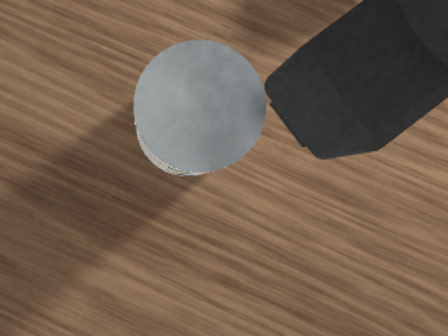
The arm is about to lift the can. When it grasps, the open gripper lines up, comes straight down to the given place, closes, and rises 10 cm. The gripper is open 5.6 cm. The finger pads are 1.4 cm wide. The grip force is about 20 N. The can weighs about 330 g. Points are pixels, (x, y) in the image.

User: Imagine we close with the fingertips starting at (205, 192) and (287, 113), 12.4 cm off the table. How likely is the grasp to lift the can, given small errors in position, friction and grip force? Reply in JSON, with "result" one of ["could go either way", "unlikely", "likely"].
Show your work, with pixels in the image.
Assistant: Way in: clear.
Between the pads: nothing. They close 0.2 cm short of it.
Answer: {"result": "unlikely"}
